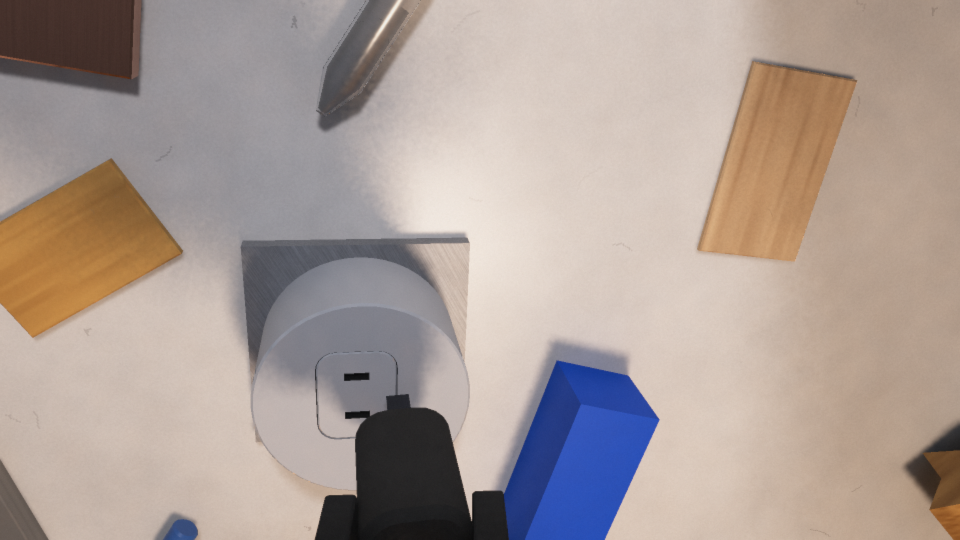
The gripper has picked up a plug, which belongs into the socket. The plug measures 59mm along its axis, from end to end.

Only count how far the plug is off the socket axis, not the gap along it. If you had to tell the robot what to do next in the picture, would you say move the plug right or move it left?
I'd say move it left.

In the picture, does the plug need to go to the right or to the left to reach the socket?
It needs to go to the left.

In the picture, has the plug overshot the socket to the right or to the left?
It has overshot to the right.

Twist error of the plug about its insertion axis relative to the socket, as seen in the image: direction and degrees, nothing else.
counterclockwise 3°

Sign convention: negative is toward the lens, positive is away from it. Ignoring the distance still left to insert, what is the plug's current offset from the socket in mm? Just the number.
3.7
